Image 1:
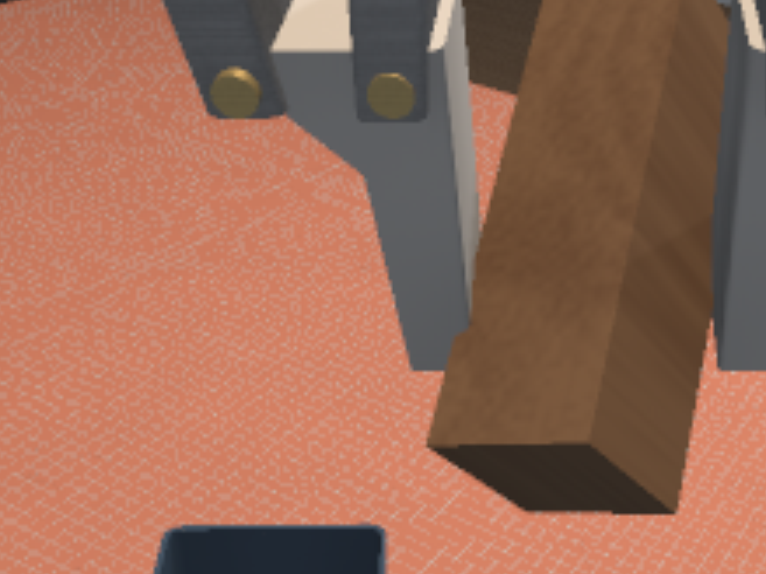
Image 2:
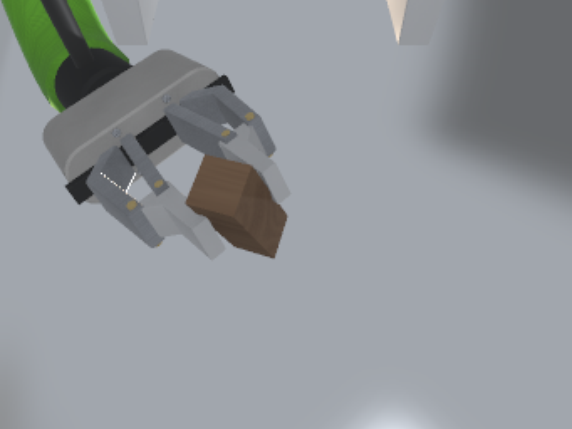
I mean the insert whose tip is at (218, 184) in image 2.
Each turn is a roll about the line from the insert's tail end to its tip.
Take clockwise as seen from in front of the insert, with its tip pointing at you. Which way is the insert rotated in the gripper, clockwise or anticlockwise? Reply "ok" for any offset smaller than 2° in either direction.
Anticlockwise
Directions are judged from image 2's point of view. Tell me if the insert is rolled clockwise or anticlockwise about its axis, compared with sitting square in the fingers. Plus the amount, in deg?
29° anticlockwise
